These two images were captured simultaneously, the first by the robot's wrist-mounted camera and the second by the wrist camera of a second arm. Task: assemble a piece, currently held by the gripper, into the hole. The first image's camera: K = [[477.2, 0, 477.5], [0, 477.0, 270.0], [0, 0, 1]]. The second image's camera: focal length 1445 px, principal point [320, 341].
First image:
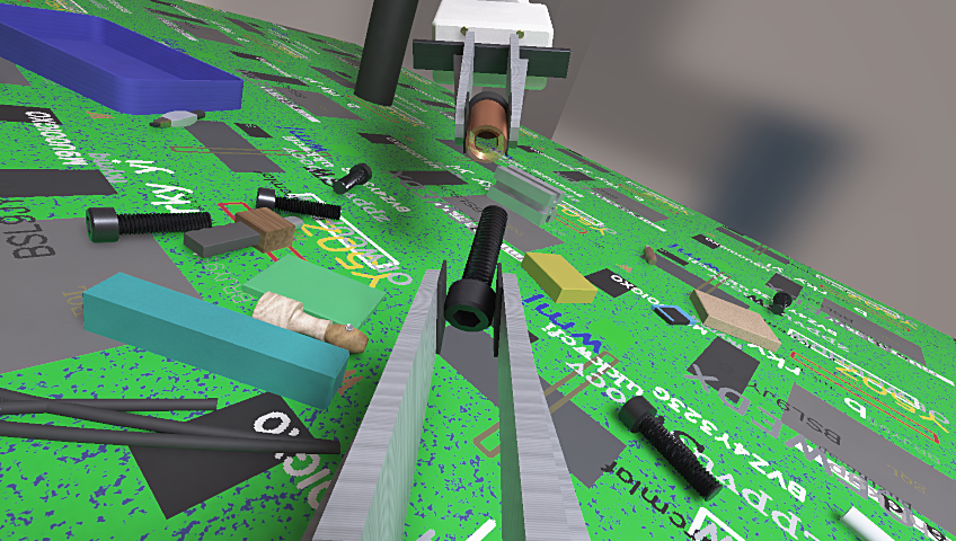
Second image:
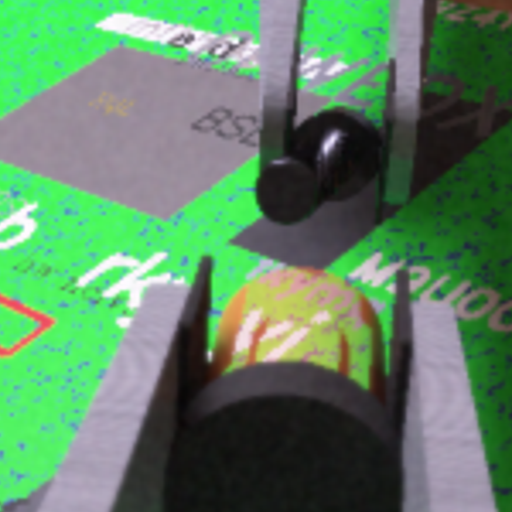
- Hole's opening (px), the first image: [486, 144]
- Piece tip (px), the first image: [495, 214]
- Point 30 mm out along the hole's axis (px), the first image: [484, 178]
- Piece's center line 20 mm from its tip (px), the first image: [484, 253]
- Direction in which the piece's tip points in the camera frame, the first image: [0.20, -0.73, 0.65]
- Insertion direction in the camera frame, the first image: [0.04, -0.66, 0.75]
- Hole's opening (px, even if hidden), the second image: [300, 346]
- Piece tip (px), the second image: [285, 192]
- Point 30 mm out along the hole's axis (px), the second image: [310, 254]
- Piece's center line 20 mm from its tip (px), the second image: [311, 172]
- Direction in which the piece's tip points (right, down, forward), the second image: [-0.18, 0.26, -0.95]
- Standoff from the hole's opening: 55.2 mm
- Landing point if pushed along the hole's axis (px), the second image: [258, 342]
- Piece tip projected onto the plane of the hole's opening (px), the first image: [496, 144]
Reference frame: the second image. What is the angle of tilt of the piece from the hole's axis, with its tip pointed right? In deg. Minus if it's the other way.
-10
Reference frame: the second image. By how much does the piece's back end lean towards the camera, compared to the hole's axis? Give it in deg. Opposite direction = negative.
-7
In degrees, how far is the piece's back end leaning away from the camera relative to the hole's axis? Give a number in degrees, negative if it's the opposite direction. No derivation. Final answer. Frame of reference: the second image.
7
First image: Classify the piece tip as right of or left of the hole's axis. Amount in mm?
4.6 mm right
